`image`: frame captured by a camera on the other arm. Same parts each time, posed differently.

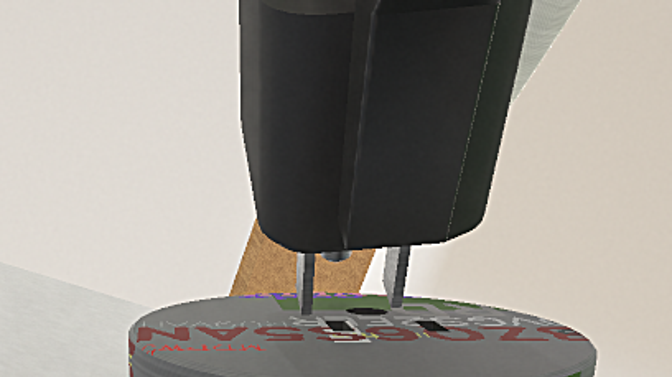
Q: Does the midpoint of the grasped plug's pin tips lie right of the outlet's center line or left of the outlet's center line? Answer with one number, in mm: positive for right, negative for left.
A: -5

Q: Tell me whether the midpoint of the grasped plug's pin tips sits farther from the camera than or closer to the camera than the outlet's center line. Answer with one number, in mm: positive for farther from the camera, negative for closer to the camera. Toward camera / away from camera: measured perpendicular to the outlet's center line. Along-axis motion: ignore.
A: 7
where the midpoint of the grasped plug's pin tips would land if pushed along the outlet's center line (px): (339,309)

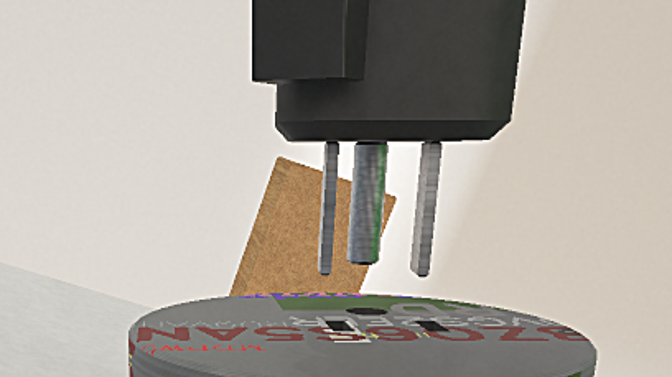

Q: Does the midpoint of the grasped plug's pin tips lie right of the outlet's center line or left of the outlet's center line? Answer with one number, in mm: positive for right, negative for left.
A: -2

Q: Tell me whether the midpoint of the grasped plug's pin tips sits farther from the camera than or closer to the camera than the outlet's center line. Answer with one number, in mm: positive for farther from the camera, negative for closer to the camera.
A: 1
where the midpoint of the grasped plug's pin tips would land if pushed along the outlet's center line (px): (363,316)

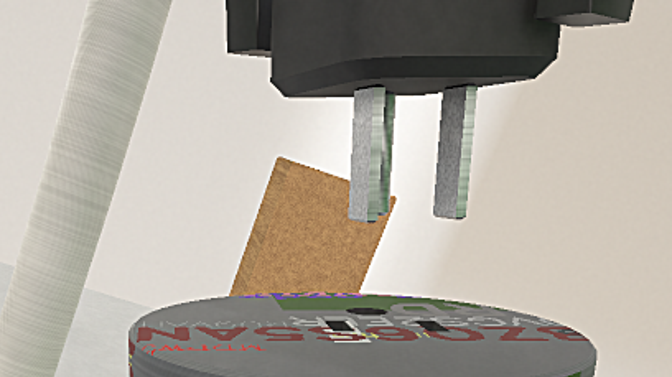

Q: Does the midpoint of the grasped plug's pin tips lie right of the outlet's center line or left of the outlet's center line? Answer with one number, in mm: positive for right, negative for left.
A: 1

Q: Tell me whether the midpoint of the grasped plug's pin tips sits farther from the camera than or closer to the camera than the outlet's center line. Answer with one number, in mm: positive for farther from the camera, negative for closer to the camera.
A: 5
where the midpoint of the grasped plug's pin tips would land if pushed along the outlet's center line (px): (381,312)
